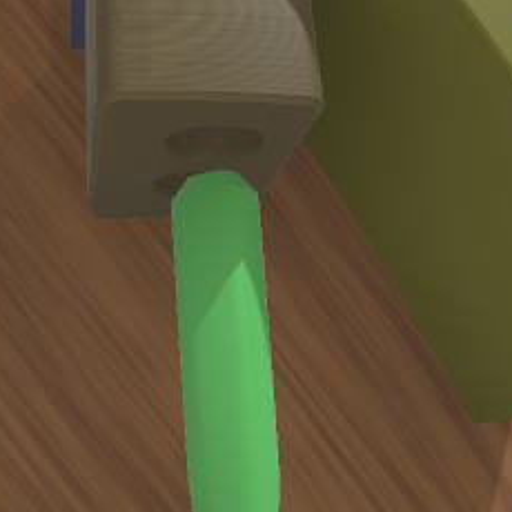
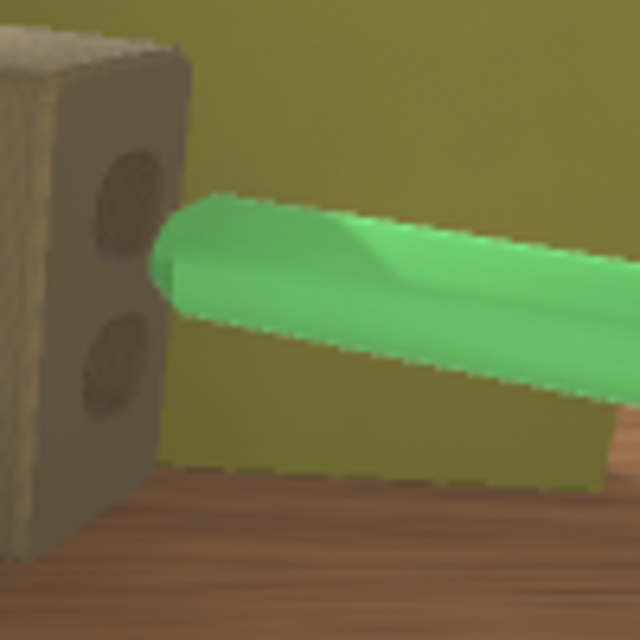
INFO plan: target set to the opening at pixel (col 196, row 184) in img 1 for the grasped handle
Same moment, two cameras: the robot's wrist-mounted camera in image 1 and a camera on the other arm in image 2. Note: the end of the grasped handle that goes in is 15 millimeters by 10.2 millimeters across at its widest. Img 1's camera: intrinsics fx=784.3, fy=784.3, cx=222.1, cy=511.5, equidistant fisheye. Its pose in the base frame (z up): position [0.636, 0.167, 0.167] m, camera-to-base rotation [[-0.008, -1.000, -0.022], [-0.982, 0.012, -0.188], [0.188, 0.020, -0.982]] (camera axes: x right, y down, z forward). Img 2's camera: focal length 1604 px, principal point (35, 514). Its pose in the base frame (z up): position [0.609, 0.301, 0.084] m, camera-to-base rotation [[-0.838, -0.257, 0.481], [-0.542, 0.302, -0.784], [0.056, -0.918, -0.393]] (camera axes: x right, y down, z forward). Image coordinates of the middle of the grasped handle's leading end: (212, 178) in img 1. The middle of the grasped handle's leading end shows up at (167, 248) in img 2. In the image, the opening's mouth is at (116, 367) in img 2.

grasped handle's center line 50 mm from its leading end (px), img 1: (233, 470)
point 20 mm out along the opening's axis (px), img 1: (203, 283)
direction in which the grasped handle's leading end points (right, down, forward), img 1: [-0.07, -1.00, -0.03]
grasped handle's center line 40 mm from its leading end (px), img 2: (527, 314)
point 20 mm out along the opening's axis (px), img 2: (277, 402)
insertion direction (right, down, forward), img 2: [-0.87, -0.24, 0.43]
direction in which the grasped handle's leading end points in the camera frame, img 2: [-0.87, -0.24, 0.43]
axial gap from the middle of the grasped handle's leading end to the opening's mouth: 5.0 mm
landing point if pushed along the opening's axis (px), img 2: (127, 240)
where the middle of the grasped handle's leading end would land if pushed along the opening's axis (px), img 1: (211, 152)
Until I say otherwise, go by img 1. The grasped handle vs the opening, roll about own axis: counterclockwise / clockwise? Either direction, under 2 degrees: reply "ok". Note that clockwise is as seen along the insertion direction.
counterclockwise
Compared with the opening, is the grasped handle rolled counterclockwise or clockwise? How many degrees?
counterclockwise, 31 degrees
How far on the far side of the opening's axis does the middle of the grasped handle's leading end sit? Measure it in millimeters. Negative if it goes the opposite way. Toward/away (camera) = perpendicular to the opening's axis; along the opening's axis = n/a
-14.6
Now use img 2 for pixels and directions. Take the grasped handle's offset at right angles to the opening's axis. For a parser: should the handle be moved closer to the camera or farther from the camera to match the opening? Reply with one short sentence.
It should be moved farther from the camera.
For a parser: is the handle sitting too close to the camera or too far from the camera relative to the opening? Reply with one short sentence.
It is too close to the camera.
